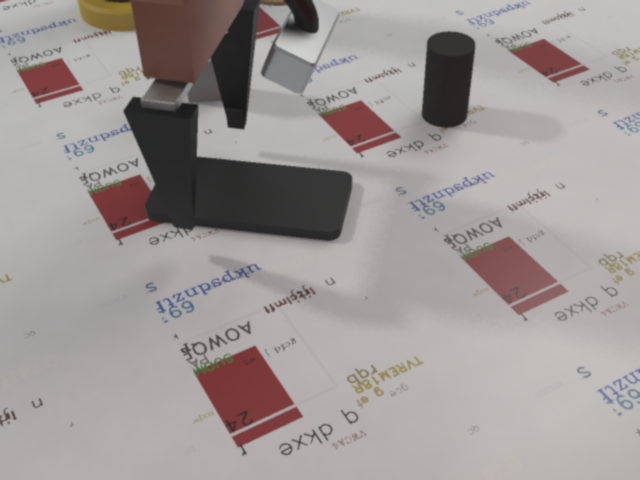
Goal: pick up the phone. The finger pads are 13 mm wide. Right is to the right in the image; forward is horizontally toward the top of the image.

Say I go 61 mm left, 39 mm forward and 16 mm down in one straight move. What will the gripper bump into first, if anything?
Nothing
